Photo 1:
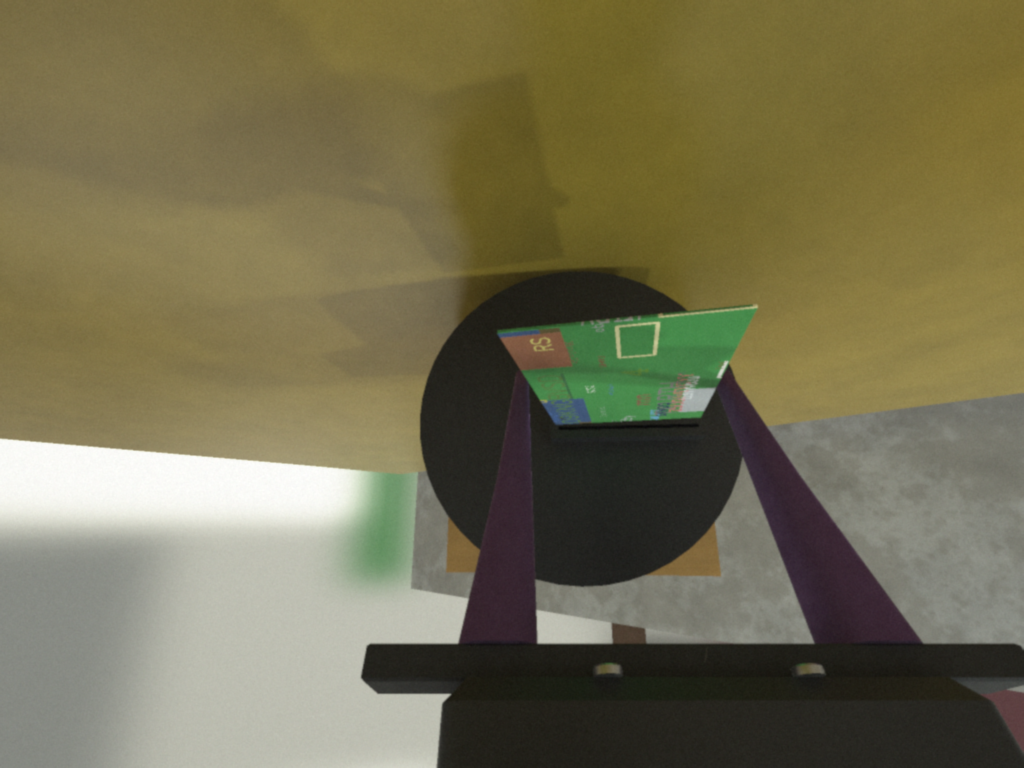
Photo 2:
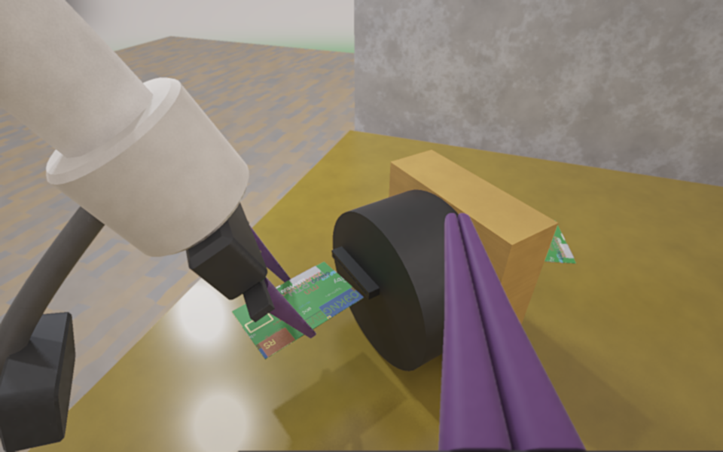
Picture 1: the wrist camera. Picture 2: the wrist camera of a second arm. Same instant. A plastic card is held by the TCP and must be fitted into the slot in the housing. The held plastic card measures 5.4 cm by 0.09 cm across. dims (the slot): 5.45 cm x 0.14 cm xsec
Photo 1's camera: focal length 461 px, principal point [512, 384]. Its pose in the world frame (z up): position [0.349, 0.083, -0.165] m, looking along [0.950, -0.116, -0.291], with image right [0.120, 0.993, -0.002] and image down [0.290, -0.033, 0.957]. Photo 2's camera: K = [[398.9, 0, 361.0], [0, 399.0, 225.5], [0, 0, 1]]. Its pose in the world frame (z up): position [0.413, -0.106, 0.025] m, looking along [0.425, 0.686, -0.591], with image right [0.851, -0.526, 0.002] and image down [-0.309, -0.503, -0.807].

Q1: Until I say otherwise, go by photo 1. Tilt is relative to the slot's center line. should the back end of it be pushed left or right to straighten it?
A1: right

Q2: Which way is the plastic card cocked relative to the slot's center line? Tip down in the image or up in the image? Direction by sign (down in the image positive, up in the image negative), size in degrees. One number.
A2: +2

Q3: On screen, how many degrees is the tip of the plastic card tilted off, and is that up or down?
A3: 2°, down

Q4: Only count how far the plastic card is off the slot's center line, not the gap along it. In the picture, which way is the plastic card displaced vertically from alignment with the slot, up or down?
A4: Up

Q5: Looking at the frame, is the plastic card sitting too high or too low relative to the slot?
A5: Too high
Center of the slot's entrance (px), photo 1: [627, 426]
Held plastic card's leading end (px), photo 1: [625, 420]
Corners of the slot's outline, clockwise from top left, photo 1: [560, 426], [696, 423], [696, 427], [560, 430]
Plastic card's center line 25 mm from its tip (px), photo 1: [624, 401]
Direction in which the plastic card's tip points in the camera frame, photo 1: [0.24, 0.32, 0.92]
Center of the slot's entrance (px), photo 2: [349, 273]
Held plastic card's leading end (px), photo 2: [342, 278]
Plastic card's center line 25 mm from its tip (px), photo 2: [317, 293]
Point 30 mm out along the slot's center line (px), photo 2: [316, 287]
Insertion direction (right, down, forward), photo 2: [0.85, -0.31, 0.43]
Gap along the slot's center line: 7 mm
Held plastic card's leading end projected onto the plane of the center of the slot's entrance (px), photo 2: [349, 275]
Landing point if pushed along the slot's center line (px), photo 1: [623, 423]
